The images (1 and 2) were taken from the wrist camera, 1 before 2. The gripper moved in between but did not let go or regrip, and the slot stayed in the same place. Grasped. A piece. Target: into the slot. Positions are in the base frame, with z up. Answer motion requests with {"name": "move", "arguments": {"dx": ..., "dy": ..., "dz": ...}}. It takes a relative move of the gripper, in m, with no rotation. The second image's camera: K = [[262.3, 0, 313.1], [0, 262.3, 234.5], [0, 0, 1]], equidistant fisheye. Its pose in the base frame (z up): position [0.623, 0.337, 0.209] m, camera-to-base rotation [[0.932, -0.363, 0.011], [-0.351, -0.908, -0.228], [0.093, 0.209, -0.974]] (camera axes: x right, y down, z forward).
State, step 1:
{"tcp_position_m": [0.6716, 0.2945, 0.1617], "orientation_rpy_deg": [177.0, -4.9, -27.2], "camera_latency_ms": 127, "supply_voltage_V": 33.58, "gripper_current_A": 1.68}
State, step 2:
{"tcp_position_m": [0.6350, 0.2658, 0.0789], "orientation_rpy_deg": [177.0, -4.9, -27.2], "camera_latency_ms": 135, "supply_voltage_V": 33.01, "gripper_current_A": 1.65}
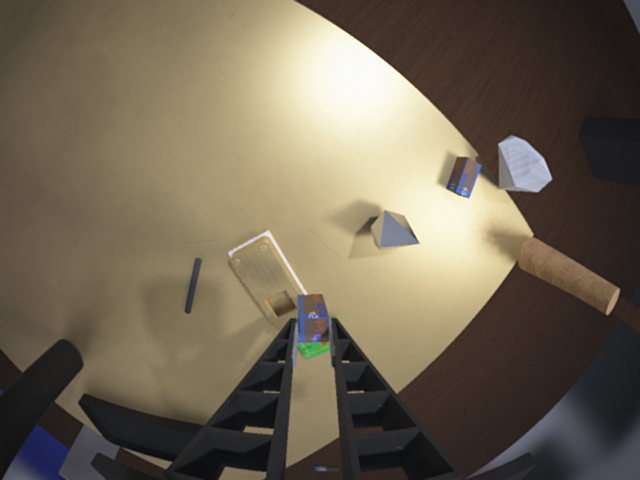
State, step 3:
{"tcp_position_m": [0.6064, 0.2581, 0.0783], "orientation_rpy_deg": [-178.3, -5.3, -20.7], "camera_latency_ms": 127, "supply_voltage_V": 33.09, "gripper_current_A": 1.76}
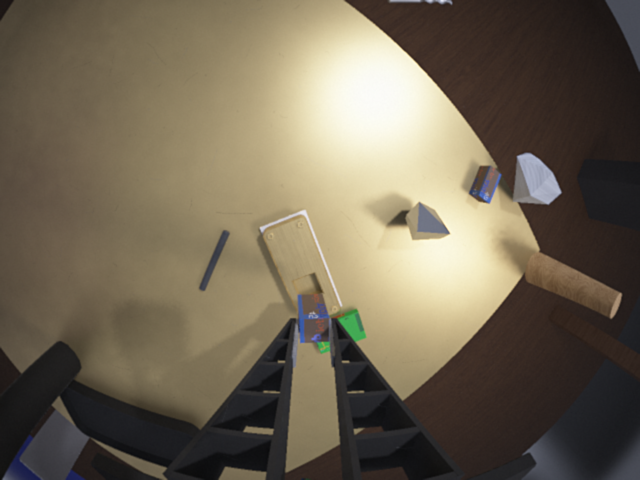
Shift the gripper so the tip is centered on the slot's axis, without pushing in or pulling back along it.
{"name": "move", "arguments": {"dx": 0.0003, "dy": -0.0020, "dz": 0.0000}}
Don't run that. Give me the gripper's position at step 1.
[0.6716, 0.2945, 0.1617]
